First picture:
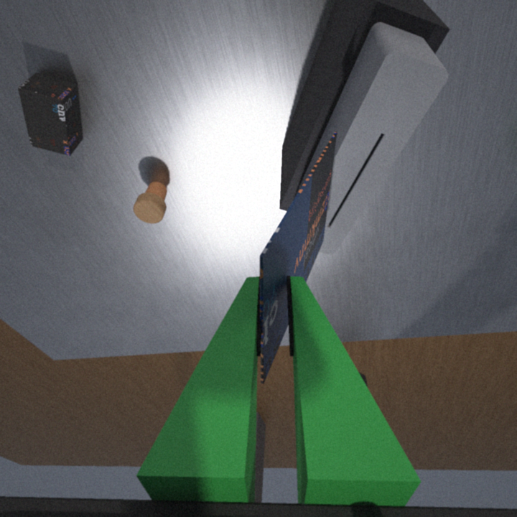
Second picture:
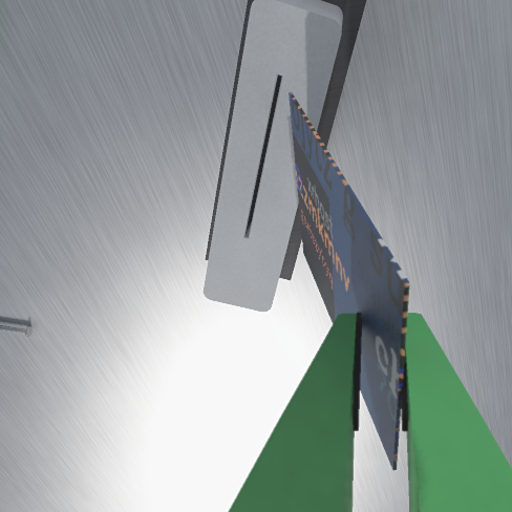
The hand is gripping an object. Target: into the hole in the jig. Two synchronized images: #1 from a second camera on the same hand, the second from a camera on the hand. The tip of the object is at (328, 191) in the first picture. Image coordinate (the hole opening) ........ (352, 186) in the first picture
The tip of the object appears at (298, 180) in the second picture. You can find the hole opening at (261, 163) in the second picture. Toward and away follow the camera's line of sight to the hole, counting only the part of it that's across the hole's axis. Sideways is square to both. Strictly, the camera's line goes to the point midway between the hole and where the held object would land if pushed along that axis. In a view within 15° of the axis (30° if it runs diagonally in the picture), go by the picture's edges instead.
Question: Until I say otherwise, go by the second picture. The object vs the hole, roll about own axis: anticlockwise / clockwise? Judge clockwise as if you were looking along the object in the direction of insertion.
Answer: Anticlockwise
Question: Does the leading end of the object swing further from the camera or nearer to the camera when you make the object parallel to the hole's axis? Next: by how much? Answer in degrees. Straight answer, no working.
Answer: 1 degree further
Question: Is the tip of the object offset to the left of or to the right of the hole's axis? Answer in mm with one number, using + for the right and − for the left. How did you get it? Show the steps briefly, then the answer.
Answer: Leading end at (298, 180), hole at (261, 163)
Gap along the axis ≈ 8.4 mm
Pushed straight in, it lands at (300, 171)
Its miss has a component of 39.1 px to the right
Scale that way ≈ 3.23 px/mm
Offset = 39.1 / 3.23 = 12.1 mm
=> 12.1
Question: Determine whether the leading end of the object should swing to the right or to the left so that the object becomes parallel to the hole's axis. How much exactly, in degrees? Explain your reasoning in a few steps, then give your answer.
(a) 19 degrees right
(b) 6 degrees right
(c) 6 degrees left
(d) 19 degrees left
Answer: Leading end at (298, 180)
50 mm back along its center line: (345, 279)
If it were straight, that would be at (280, 263)
The difference has a component of 68.5 px to the right
At about 4.29 px/mm, that's 68.5 / 4.29 = 16.0 mm
Its back end leans asin(16.0 / 50) = 19° that way, so its leading end points to the left
=> a
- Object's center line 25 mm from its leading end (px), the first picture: (314, 220)
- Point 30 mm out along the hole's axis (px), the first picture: (360, 229)
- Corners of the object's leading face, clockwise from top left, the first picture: (334, 134), (336, 135), (323, 238), (322, 238)
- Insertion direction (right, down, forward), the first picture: [0.07, -0.74, 0.67]
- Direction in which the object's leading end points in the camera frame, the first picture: [0.36, -0.61, 0.71]
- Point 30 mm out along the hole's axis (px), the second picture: (246, 202)
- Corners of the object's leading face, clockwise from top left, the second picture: (288, 97), (292, 96), (305, 249), (302, 249)
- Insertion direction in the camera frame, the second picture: [0.00, -0.55, 0.83]
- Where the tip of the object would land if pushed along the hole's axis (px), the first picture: (327, 180)
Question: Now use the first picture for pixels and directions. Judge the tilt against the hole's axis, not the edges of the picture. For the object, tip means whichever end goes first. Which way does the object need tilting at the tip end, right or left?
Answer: Left
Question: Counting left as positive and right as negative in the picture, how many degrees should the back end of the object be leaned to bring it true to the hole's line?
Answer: -15°
